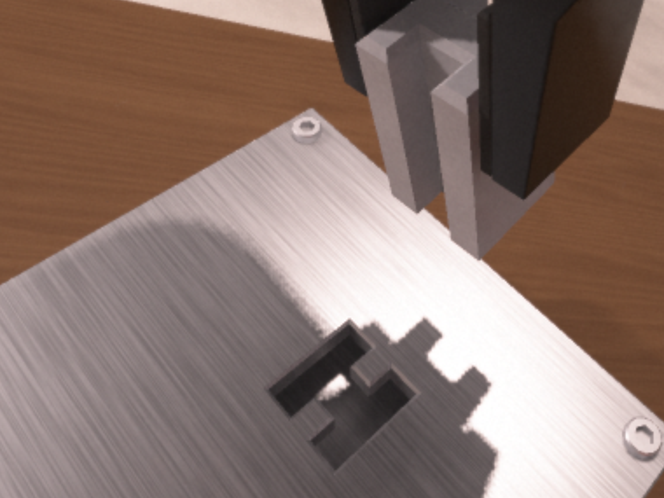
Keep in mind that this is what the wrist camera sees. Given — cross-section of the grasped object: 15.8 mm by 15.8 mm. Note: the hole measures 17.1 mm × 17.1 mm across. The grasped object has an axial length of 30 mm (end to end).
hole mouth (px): (342, 390)
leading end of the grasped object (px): (473, 193)
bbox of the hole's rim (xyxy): [270, 328, 413, 461]
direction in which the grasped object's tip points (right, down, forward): [0.07, 0.62, 0.78]
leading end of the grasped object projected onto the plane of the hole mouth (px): (444, 314)
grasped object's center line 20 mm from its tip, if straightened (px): (497, 90)

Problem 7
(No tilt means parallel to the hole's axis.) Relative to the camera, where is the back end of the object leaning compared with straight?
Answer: Toward the camera

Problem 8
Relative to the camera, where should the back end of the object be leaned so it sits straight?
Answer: Away from the camera

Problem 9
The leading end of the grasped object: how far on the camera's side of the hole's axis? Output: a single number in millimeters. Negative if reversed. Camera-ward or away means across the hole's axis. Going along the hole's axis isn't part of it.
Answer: -16

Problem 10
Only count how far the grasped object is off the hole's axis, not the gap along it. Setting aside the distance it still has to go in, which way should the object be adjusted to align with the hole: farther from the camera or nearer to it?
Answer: Nearer

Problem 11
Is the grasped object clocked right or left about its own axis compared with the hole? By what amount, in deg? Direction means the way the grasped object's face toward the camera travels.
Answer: 2° right

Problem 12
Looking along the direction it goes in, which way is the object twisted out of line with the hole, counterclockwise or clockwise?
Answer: It's twisted 2° counterclockwise out of line.
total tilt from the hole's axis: 11°
